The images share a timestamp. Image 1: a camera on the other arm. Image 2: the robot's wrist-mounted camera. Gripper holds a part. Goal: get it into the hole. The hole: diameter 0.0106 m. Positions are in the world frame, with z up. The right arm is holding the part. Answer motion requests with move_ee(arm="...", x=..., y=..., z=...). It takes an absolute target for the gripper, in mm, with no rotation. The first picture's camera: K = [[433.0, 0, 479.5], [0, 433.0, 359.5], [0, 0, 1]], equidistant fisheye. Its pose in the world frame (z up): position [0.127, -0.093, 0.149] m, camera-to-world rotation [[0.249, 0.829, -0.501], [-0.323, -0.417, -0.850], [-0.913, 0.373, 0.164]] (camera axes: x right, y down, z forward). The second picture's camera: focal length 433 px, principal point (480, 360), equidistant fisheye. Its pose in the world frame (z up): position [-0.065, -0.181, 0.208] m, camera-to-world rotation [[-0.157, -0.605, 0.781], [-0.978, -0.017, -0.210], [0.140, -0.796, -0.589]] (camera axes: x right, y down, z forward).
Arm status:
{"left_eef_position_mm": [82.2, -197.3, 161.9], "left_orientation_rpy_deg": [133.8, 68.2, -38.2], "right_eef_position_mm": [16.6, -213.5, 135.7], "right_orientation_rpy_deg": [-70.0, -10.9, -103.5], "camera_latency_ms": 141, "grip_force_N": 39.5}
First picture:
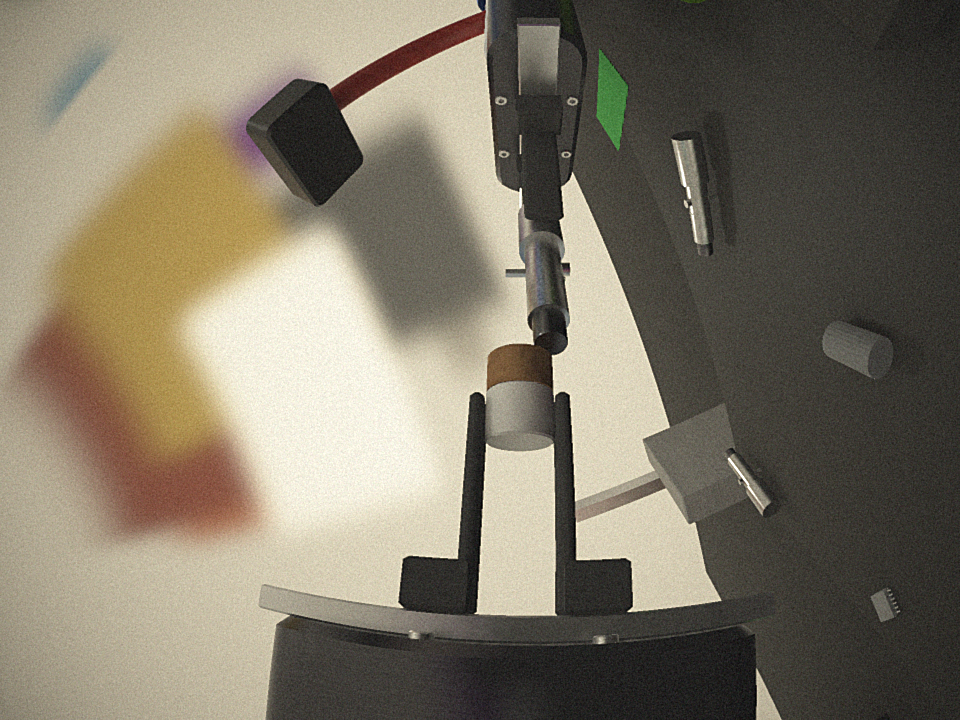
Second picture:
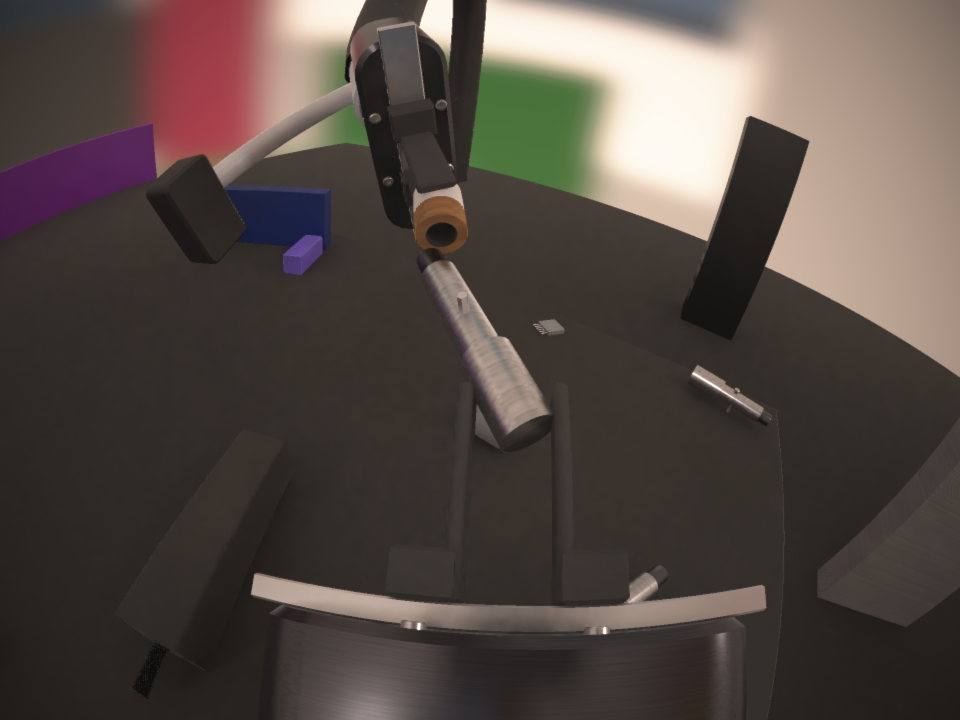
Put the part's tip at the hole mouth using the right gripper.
move_ee(arm="right", x=15.3, y=-216.8, z=145.0)
